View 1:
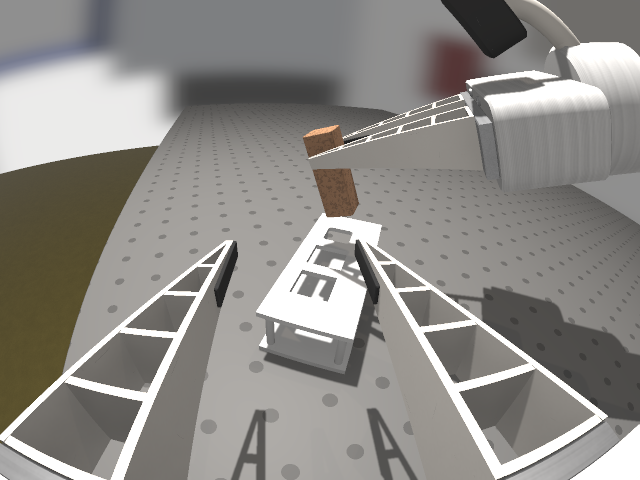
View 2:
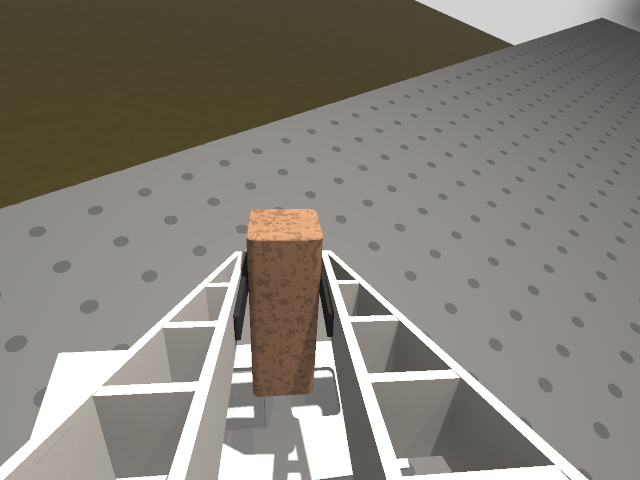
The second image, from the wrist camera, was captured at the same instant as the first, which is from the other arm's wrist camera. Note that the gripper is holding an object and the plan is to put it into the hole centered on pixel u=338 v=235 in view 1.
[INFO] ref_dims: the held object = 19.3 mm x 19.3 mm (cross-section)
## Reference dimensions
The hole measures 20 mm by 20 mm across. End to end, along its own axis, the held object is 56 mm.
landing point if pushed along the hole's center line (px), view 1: (338, 246)
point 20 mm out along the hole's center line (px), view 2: (323, 370)
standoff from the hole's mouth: 30 mm

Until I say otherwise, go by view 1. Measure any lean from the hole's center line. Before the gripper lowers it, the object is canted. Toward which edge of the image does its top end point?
Left

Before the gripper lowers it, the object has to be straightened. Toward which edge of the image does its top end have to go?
Right
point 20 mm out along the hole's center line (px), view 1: (341, 212)
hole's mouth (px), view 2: (314, 391)
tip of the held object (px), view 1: (343, 210)
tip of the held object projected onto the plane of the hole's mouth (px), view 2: (273, 403)

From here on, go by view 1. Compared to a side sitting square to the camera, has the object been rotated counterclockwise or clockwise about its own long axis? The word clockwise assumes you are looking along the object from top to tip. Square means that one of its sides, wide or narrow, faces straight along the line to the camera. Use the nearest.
clockwise

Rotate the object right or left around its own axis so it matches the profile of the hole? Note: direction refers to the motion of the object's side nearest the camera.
right
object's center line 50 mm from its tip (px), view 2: (284, 242)
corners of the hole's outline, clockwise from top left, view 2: (287, 369), (333, 366), (341, 414), (292, 419)
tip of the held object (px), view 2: (282, 372)

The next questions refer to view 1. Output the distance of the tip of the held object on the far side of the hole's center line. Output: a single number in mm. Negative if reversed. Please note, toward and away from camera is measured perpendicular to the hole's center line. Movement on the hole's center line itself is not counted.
-17

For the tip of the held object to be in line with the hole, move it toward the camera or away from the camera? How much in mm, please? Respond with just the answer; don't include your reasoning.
away, 17 mm

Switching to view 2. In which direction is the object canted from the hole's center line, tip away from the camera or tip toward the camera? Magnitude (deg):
toward, 16°

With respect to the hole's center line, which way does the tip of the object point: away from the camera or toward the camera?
toward
